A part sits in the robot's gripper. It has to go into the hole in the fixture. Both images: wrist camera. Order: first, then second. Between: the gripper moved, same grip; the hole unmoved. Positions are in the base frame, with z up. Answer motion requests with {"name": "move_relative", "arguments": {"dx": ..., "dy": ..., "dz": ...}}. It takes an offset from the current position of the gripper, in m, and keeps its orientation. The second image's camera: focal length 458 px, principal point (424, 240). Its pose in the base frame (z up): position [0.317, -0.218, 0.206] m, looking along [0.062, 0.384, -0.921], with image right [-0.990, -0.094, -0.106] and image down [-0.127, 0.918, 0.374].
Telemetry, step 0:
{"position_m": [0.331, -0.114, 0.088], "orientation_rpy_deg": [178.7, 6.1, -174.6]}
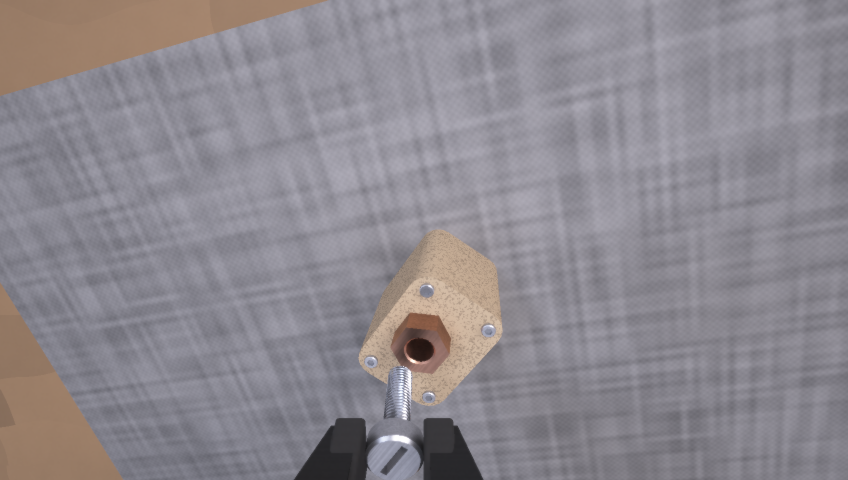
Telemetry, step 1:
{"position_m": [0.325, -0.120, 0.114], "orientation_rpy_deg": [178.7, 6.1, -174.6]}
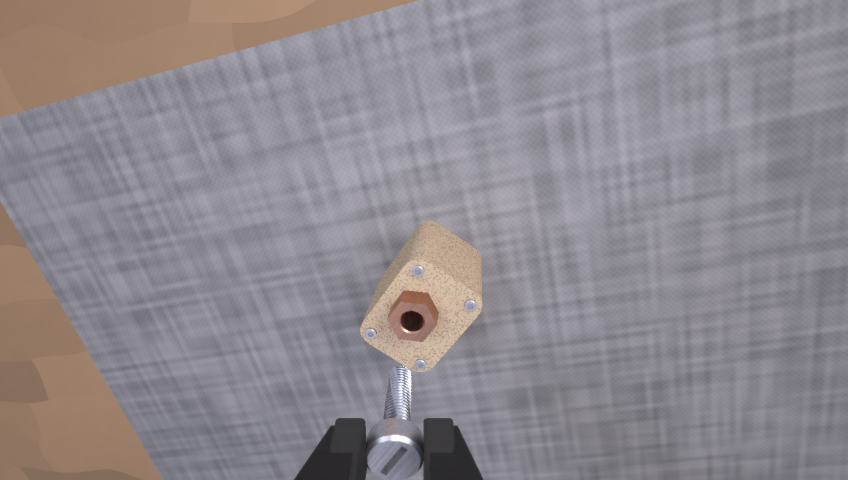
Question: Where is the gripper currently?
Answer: [0.325, -0.120, 0.114]

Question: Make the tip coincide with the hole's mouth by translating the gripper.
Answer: {"name": "move_relative", "arguments": {"dx": 0.000, "dy": 0.000, "dz": -0.032}}
